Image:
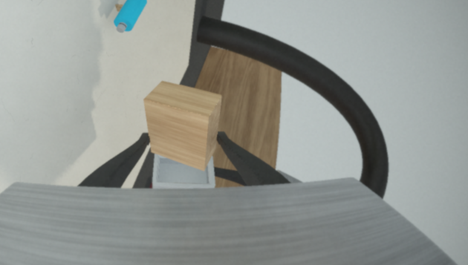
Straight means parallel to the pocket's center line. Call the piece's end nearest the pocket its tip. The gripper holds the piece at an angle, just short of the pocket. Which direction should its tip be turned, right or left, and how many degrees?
Left, 6.6 degrees
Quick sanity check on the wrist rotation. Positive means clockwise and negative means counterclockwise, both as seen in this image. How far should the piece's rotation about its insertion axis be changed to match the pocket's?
-25.6°
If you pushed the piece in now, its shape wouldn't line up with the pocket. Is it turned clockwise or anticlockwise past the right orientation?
It's turned clockwise past it.
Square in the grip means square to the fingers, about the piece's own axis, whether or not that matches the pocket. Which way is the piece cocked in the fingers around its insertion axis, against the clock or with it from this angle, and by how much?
With the clock, 25.6°
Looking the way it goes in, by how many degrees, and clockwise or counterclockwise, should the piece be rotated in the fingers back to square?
It should be rotated 25.6° counterclockwise back to square.
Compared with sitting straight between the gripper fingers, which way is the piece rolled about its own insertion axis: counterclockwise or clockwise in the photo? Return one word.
clockwise
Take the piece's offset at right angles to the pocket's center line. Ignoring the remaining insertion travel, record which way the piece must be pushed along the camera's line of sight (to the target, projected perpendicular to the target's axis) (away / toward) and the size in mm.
Away, 4.9 mm
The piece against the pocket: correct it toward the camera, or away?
away
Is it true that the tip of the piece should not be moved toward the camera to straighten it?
Yes
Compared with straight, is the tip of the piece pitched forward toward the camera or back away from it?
The tip is pitched forward toward the camera.
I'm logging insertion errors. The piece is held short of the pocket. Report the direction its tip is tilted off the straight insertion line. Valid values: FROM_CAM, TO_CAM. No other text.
TO_CAM
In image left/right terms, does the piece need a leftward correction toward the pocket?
No
